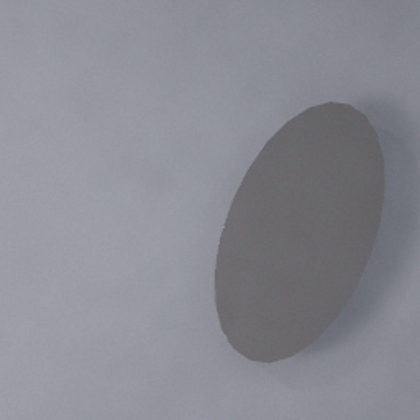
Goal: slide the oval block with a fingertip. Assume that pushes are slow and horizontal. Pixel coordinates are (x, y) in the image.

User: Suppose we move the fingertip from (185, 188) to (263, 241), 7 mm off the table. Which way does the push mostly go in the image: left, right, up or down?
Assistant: right

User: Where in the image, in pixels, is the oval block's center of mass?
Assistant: (297, 231)

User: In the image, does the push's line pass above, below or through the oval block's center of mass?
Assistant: Below it

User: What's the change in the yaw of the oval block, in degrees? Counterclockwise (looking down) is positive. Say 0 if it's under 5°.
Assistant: 15
